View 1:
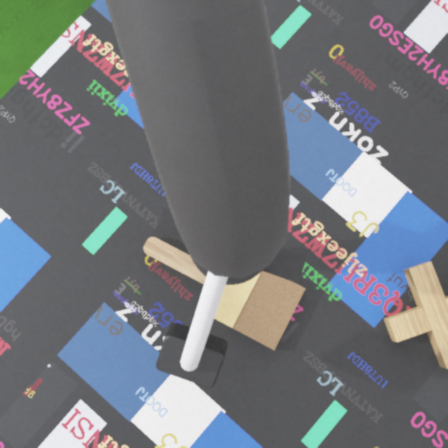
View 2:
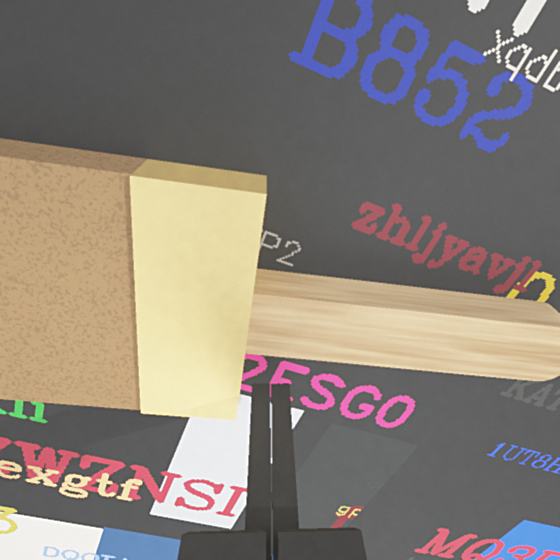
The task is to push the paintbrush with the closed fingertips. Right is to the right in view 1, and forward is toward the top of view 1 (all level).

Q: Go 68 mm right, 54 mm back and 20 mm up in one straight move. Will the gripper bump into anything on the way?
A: Yes.
